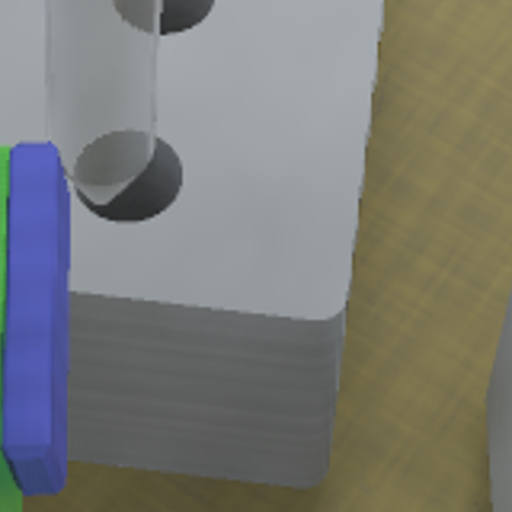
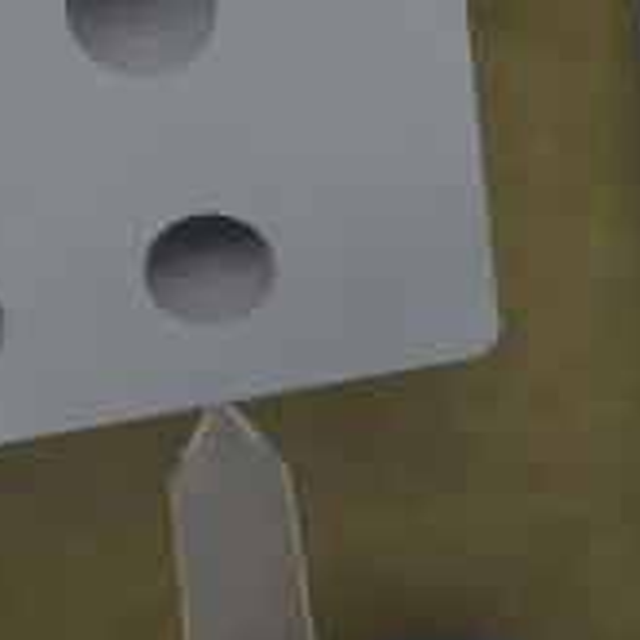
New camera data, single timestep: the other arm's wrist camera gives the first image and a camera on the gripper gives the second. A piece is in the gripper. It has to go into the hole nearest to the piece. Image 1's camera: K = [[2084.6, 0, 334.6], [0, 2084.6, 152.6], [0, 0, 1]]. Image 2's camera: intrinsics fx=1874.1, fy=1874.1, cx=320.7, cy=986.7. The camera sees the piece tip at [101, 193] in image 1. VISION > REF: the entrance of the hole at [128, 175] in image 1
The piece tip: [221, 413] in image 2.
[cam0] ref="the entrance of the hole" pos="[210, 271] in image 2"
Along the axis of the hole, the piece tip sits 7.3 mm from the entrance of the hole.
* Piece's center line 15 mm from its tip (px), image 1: [101, 87]
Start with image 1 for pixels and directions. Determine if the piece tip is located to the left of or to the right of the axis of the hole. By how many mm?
2.4 mm left
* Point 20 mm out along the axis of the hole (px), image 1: [119, 40]
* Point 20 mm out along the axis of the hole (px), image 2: [222, 467]
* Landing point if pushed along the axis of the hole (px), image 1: [104, 239]
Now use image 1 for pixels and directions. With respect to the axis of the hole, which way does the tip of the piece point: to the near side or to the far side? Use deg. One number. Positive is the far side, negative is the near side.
-1
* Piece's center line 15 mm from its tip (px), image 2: [239, 557]
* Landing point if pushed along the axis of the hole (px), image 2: [217, 346]
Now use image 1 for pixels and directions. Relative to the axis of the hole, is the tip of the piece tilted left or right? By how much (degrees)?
3 degrees left
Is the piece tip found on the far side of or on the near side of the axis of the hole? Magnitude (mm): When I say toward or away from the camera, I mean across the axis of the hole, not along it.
6.3 mm to the near side
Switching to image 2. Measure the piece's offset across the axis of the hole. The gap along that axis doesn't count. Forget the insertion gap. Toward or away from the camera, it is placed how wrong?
Too far away from the camera
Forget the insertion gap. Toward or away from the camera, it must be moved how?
Toward the camera
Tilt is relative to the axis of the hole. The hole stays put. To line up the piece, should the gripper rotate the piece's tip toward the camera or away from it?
Rotate the tip 2° toward the camera.
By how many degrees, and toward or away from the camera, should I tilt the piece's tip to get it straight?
2 degrees, toward the camera.
